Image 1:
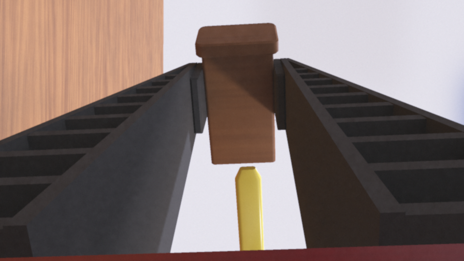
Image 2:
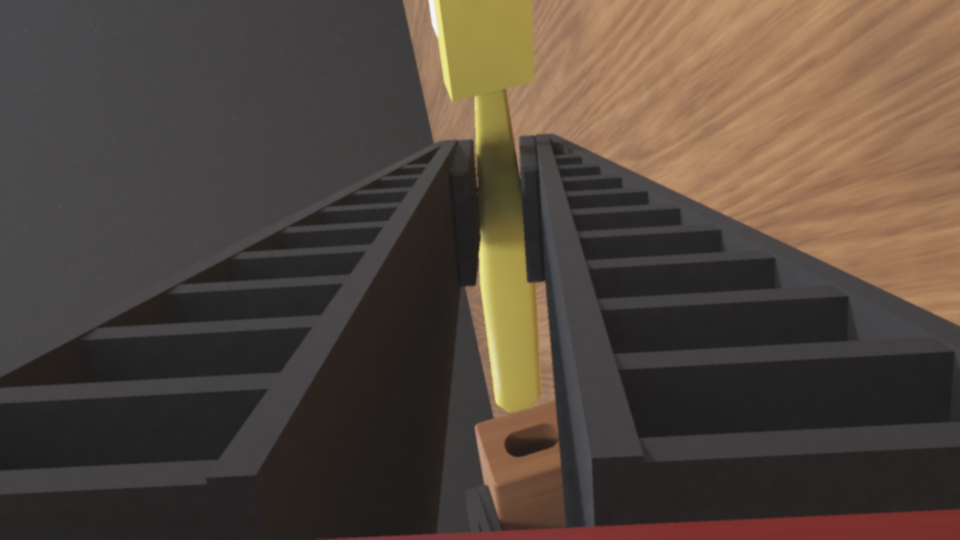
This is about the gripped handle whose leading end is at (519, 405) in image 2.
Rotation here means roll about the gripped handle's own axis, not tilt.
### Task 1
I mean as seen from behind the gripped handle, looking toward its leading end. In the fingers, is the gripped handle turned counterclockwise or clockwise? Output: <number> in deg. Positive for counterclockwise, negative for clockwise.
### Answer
15

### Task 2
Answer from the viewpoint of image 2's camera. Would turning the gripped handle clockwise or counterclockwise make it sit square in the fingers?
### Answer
Clockwise

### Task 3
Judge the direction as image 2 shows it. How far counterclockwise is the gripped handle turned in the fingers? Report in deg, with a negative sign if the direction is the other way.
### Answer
15
